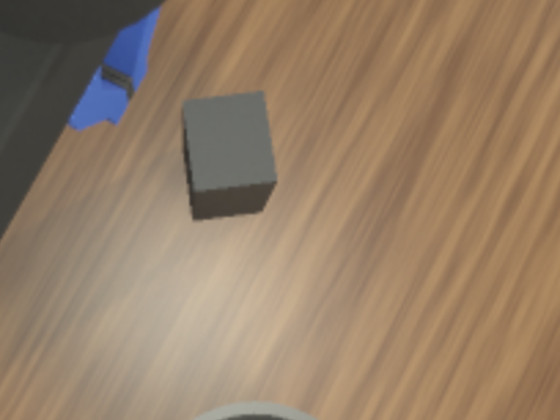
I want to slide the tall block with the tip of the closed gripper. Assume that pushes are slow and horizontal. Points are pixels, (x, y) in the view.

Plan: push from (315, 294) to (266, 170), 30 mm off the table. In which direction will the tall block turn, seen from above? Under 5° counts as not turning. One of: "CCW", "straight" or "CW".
CCW
